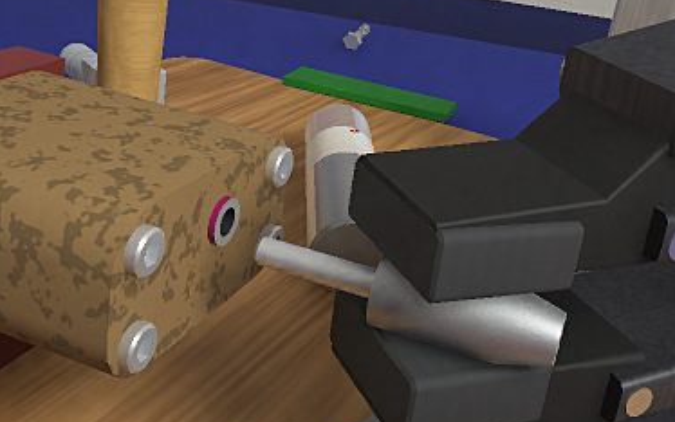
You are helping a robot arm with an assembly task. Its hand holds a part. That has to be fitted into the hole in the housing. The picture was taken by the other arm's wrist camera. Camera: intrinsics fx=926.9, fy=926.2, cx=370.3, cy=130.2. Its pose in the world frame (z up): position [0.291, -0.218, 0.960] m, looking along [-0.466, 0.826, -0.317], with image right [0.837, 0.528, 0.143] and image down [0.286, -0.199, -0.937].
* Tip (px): (258, 249)
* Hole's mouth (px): (227, 222)
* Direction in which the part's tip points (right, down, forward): [-0.93, -0.23, 0.27]
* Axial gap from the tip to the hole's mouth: 8.3 mm
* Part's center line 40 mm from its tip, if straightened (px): (542, 340)
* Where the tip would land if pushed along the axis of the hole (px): (206, 232)
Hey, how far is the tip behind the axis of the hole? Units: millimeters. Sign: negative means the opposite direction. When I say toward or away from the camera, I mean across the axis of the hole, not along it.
-5.6
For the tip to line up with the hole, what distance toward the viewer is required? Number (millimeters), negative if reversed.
-5.6
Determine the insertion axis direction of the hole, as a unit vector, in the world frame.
[-0.98, -0.19, 0.00]
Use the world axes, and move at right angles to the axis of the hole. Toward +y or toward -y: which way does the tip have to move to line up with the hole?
+y
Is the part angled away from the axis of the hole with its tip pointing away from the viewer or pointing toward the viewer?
Toward
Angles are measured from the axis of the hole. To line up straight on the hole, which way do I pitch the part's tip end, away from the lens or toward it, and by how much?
Away from the lens, 2°
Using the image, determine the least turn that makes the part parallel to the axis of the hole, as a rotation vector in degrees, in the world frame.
[0, 0, -2]
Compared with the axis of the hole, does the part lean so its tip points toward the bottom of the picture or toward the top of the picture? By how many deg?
Down, 1 degree
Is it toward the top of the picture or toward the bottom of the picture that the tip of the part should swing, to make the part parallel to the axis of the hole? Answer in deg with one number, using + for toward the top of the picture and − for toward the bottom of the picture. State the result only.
1
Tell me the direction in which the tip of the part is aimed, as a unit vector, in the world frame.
[-0.97, -0.22, 0.00]
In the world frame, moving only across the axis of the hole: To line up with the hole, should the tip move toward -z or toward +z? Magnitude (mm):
-z, 0.6 mm
